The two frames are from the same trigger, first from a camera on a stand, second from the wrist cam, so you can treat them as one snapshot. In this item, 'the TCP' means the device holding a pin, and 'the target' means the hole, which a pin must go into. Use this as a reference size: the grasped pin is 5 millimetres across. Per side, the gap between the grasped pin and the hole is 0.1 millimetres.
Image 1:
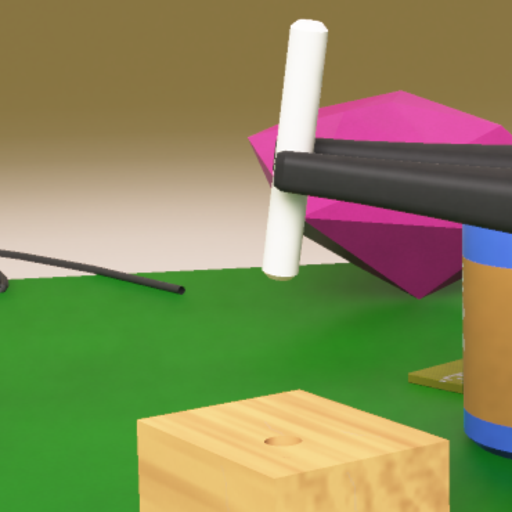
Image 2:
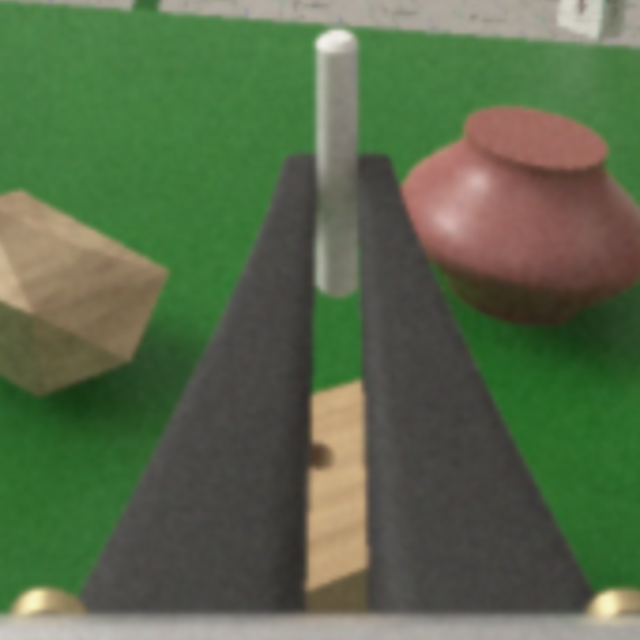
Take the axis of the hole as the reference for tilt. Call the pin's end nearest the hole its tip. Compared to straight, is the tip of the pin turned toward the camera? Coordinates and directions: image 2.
No

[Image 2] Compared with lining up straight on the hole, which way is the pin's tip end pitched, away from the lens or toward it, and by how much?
Away from the lens, 8°

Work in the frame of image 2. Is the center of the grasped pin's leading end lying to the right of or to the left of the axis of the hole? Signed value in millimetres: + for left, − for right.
0.0

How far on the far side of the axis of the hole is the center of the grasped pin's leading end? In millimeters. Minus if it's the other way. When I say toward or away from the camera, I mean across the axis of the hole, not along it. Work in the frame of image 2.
0.0

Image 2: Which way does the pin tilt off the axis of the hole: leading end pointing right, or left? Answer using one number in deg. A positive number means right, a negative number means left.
6

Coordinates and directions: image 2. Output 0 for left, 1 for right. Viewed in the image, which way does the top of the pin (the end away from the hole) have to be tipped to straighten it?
1
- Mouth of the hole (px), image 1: [283, 441]
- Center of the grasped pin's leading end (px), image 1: [279, 277]
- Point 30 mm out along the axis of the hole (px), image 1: [278, 225]
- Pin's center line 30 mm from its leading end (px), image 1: [305, 60]
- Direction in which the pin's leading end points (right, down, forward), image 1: [-0.12, 0.96, 0.25]
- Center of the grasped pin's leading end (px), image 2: [337, 289]
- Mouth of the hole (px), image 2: [316, 455]
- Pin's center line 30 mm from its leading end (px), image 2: [337, 75]
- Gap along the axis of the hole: 23.0 mm
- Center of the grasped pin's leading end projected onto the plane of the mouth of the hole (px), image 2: [316, 455]
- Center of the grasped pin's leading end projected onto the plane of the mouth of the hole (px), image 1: [283, 441]
